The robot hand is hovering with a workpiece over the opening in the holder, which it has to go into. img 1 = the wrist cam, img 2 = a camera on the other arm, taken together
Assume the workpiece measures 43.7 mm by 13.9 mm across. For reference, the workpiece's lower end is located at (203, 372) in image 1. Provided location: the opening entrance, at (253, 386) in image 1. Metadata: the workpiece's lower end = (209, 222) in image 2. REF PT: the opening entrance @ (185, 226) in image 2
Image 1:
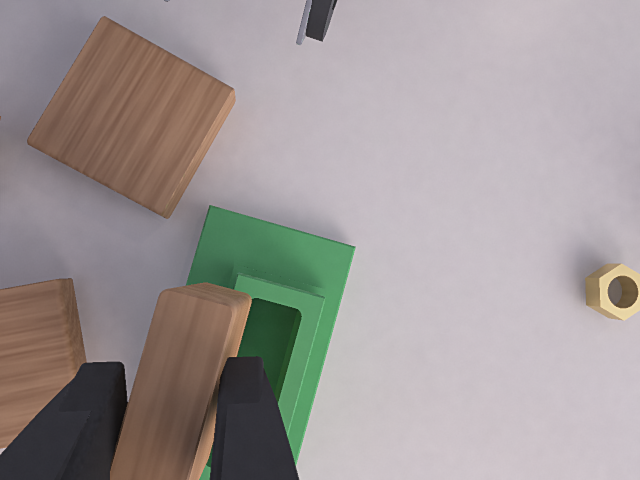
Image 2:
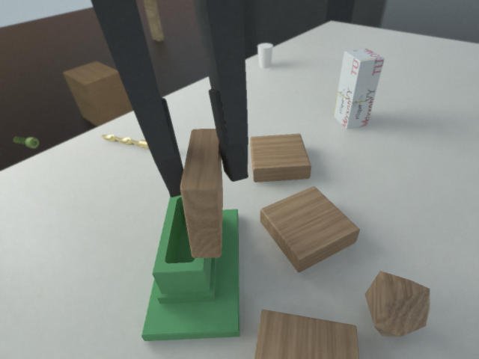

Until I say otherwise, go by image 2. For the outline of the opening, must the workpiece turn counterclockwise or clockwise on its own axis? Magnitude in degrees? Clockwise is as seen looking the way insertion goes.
clockwise, 1°
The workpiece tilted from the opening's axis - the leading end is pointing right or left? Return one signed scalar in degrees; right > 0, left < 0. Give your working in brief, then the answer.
Leading end at (209, 222)
30 mm back along its center line: (204, 178)
If it were straight, that would be at (200, 179)
The difference has a component of 4.4 px right
At about 2.22 px/mm, that's 4.4 / 2.22 = 2.0 mm
Its rear end leans asin(2.0 / 30) = 4° that way, so its leading end points left
Answer: -4
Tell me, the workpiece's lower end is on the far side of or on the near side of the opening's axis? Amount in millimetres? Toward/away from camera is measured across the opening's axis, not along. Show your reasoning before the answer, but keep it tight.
Leading end at (209, 222), opening at (185, 226)
Gap along the axis ≈ 3.2 mm
Pushed straight in, it lands at (209, 226)
Its miss has a component of 6.4 px to the near side
Scale that way ≈ 1.44 px/mm
Offset = 6.4 / 1.44 = 4.4 mm
Answer: near side, 4.4 mm
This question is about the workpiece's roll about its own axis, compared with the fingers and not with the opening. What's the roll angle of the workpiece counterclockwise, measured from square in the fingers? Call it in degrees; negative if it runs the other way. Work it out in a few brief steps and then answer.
Across its leading end, its midline runs from (195, 222) to (222, 222)
Square in the fingers, that would run from (195, 225) to (222, 219)
So it's rolled about 16° clockwise
Answer: -16
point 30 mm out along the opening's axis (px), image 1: (253, 415)
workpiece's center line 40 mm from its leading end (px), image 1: (168, 412)
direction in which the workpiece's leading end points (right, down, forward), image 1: [-0.05, 0.05, 1.00]
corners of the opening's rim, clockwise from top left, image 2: (177, 197), (202, 196), (194, 262), (164, 263)
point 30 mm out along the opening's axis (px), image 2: (173, 184)
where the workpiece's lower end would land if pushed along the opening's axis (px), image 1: (204, 370)
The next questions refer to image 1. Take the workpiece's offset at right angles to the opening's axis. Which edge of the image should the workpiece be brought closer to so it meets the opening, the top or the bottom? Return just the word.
bottom
